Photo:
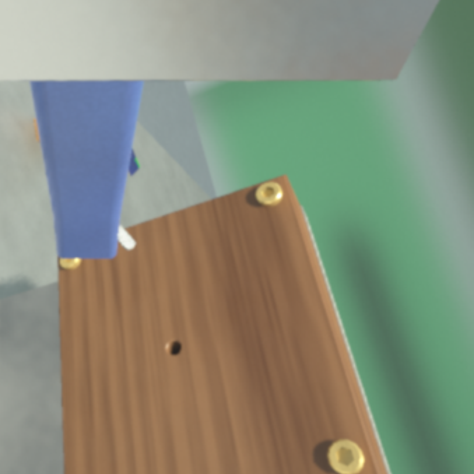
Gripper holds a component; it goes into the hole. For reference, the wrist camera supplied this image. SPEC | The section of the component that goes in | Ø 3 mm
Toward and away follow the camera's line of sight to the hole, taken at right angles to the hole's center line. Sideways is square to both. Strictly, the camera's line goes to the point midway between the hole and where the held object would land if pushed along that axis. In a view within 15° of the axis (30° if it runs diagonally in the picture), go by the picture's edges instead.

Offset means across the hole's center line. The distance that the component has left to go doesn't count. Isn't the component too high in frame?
Yes
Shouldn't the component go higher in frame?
No
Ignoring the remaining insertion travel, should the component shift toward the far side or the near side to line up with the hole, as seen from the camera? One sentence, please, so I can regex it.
It should shift toward the near side.
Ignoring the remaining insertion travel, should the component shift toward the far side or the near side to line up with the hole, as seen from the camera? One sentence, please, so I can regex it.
It should shift toward the near side.
